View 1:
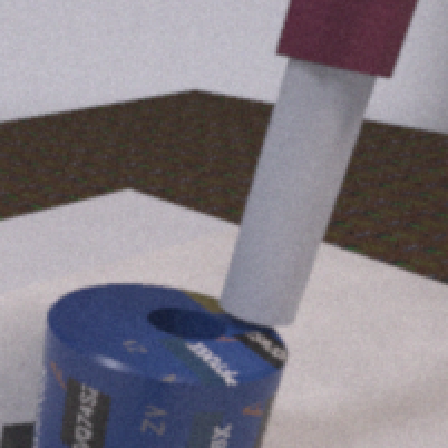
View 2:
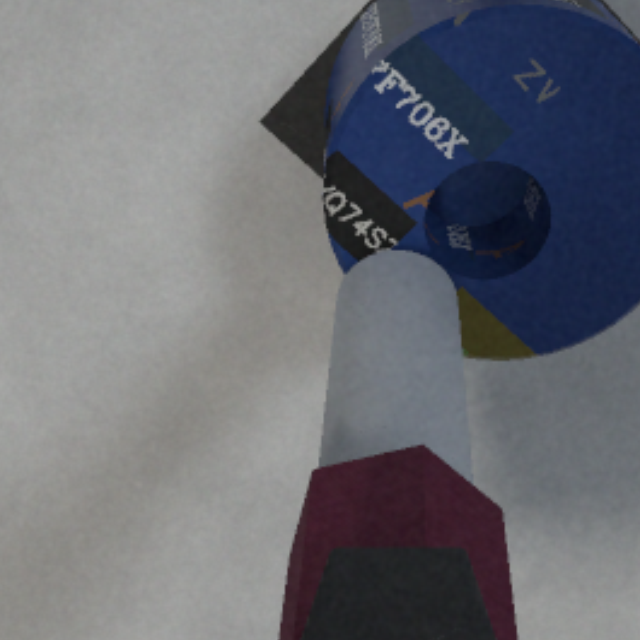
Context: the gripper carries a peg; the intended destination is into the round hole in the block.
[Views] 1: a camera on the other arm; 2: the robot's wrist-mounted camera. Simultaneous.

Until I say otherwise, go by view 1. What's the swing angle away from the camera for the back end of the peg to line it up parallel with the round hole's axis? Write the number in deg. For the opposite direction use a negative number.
-1.4
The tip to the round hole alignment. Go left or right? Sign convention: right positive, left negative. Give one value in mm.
-21.8
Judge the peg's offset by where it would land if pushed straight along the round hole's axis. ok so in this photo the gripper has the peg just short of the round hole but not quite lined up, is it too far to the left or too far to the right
too far to the right
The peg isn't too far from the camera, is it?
Yes, it is.
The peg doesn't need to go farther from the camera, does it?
No, it doesn't.
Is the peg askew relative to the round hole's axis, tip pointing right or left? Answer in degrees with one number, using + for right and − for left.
-3.2
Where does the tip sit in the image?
(256, 311)
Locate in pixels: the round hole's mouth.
(186, 323)
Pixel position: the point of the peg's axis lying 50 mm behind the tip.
(303, 162)
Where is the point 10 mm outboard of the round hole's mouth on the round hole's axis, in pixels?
(192, 294)
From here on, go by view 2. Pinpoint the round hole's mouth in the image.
(487, 221)
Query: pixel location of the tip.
(397, 305)
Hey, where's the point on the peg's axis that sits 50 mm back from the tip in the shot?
(395, 434)
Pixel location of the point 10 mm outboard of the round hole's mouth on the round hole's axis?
(493, 240)
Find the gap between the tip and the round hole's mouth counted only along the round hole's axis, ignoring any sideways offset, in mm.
4.0 mm
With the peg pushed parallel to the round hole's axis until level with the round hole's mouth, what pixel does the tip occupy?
(396, 297)
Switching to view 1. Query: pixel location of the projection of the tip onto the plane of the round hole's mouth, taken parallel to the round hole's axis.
(253, 321)
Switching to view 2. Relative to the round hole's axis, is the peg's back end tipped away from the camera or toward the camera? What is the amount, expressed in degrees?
Away, 1.3°
